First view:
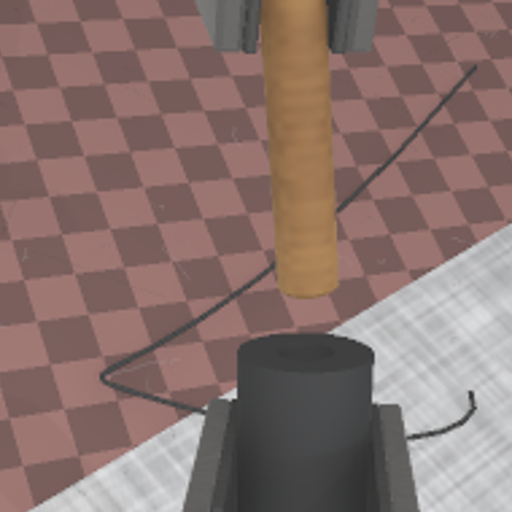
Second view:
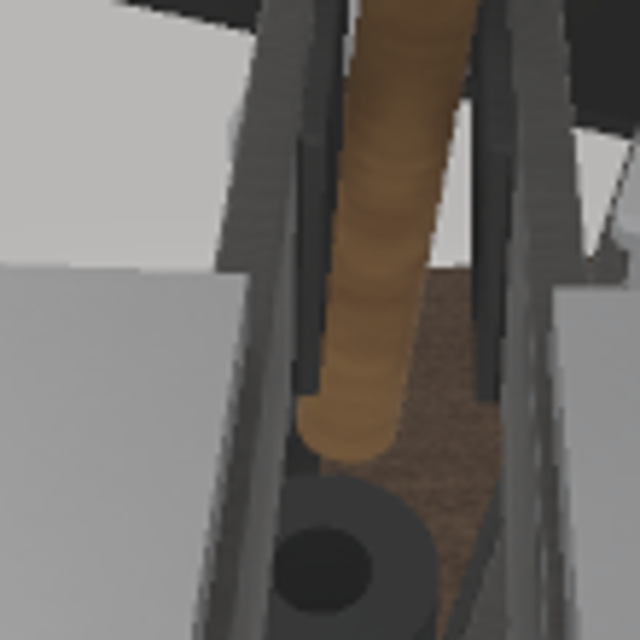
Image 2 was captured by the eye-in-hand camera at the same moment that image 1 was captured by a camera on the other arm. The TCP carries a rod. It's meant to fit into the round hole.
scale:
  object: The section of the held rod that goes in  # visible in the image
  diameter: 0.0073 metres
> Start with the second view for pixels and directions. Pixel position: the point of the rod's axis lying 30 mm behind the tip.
[397, 123]
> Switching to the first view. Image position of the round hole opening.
[305, 351]
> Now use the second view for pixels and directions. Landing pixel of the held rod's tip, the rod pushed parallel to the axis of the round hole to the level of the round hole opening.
[344, 505]
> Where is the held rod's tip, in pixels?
[345, 428]
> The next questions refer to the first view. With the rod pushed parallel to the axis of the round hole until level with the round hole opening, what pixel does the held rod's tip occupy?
[306, 365]
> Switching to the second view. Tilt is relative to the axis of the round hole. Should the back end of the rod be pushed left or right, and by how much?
Left, 6°
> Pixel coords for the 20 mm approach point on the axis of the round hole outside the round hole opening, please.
[322, 398]
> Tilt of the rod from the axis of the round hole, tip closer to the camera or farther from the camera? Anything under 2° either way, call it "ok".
Closer
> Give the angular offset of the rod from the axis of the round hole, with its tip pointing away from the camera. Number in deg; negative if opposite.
-3
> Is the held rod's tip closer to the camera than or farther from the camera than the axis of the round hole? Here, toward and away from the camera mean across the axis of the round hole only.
Farther
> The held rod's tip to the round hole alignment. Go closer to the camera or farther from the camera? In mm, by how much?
Closer, 6 mm
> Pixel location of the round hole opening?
[321, 570]
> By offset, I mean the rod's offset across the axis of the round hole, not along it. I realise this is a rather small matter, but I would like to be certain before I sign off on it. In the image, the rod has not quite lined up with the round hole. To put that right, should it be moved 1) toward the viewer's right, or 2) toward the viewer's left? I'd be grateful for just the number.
2
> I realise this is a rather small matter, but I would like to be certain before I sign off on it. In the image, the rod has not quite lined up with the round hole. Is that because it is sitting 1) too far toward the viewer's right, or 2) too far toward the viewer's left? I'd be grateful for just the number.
1
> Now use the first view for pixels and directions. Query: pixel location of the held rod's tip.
[308, 290]
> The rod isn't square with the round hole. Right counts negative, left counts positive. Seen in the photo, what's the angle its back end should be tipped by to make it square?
-5°
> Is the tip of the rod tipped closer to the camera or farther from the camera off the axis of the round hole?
Farther
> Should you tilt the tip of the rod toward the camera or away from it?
toward
